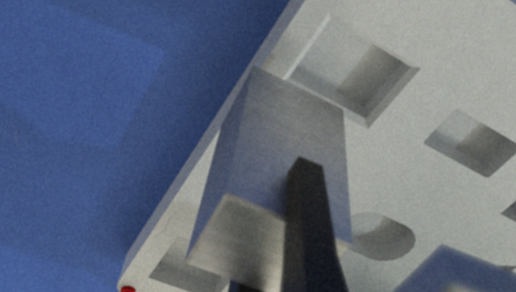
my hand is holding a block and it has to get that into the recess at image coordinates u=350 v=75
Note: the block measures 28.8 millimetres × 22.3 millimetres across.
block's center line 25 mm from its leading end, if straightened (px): [279, 171]
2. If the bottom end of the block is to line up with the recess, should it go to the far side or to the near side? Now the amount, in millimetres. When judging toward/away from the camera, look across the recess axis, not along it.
5 mm to the near side
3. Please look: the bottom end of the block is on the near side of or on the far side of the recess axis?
far side
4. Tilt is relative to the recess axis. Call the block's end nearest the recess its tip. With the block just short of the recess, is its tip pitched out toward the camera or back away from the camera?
Back away from the camera
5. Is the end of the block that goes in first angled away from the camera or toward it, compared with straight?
away
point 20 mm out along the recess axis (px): [355, 113]
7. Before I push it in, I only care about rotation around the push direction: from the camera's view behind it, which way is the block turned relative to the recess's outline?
Counterclockwise
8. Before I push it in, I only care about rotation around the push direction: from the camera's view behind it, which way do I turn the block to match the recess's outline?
Clockwise
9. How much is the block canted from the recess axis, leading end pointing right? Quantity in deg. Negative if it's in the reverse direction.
1
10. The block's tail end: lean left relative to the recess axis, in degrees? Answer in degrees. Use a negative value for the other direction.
1
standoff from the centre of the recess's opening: 13 mm
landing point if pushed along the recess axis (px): [282, 91]
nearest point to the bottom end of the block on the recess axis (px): [353, 99]
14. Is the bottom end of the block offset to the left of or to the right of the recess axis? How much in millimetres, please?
21 mm left
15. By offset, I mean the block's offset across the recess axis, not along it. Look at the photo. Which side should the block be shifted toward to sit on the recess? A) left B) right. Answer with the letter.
B
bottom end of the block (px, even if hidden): [281, 115]
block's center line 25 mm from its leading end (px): [276, 166]
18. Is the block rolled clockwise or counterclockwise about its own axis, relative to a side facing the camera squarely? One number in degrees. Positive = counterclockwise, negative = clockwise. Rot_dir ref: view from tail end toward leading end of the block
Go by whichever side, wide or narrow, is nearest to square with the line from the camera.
-22
